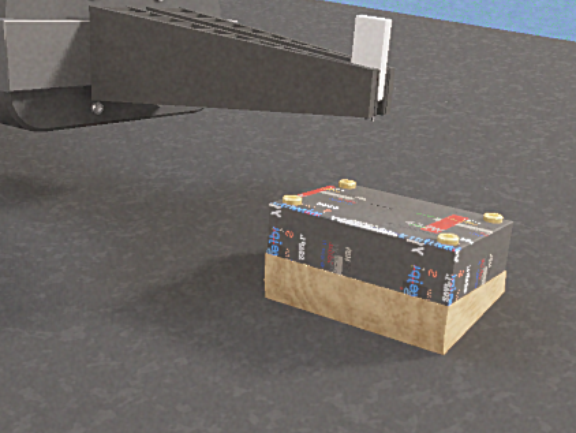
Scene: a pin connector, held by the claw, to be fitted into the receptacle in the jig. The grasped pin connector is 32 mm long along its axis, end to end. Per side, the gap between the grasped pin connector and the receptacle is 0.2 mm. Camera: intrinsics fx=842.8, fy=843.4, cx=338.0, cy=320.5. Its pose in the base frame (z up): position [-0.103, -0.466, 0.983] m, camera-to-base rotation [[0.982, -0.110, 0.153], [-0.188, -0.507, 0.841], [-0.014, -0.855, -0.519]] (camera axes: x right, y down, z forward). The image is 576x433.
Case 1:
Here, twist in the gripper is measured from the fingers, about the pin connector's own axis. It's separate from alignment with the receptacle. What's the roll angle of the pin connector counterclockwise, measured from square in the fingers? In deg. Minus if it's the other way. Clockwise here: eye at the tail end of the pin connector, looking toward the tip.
0

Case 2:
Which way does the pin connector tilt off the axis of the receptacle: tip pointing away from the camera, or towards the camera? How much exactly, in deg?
1 deg away

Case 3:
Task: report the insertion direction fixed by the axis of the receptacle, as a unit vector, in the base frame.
[-0.12, -0.13, -0.98]

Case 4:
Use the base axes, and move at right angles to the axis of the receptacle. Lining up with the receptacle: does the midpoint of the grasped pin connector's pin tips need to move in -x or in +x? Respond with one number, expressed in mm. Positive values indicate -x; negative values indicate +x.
-9.4

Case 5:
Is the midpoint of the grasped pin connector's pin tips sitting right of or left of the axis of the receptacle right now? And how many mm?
9.1 mm left

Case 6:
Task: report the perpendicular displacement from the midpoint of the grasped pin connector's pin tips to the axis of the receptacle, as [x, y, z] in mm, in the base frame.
[9.4, 0.6, -1.3]

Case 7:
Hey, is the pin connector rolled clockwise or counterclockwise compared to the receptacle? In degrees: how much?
0 deg

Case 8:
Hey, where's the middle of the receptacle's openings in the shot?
(380, 206)

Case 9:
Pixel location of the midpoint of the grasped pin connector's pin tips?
(362, 118)

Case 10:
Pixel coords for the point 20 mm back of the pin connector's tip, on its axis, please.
(369, 56)

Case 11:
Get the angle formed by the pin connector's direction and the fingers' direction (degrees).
91

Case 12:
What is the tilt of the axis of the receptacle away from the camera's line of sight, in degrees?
75

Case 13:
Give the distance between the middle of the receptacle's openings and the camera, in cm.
30.0 cm

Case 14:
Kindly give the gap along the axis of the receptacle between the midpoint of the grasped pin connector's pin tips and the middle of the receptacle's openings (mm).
30.1

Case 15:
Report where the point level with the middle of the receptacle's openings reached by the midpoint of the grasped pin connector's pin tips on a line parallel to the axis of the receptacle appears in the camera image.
(354, 206)

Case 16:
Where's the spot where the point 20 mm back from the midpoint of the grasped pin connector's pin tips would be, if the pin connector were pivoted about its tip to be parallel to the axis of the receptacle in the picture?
(368, 56)
